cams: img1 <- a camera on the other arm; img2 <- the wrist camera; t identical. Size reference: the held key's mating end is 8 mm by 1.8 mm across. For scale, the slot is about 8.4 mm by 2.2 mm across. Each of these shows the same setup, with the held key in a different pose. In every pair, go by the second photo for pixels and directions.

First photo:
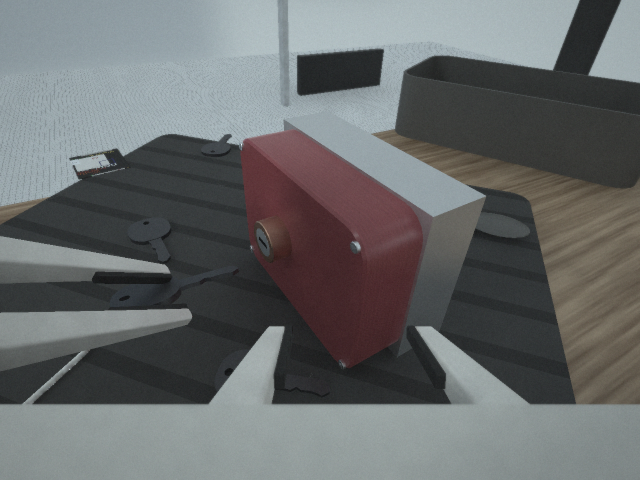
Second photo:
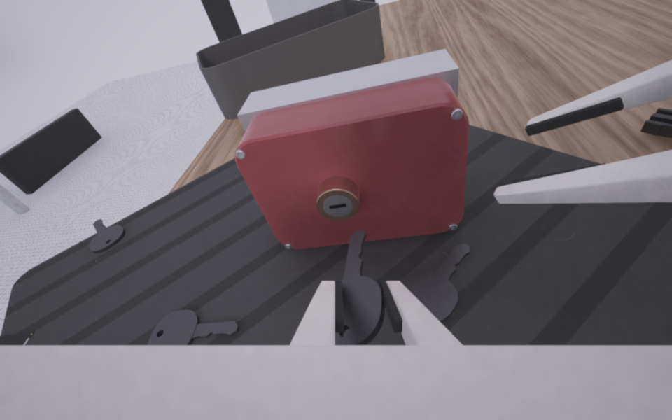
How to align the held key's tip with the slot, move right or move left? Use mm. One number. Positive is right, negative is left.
-10.4
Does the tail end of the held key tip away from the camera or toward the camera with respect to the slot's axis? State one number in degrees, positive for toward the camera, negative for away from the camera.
-2
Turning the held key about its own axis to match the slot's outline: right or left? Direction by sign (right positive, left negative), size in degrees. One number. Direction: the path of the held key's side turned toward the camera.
18
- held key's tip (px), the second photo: (360, 231)
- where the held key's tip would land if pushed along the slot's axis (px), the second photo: (359, 204)
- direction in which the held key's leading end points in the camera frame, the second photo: [0.16, -0.70, 0.69]

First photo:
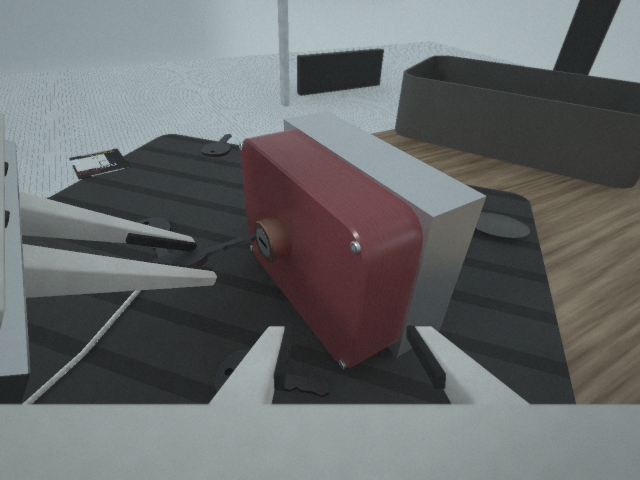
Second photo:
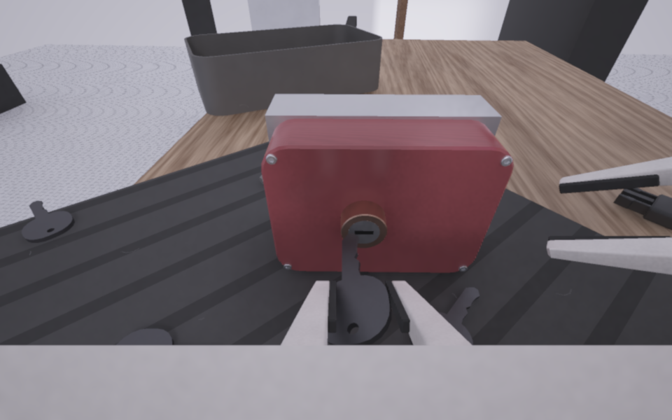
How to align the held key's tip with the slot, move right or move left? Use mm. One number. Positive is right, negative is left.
5.7
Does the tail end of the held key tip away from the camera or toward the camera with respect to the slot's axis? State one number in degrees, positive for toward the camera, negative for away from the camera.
0
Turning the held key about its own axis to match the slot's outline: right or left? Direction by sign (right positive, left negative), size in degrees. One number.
21
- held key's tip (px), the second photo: (351, 234)
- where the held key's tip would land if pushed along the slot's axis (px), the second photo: (351, 232)
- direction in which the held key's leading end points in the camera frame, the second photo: [0.01, -0.64, 0.77]
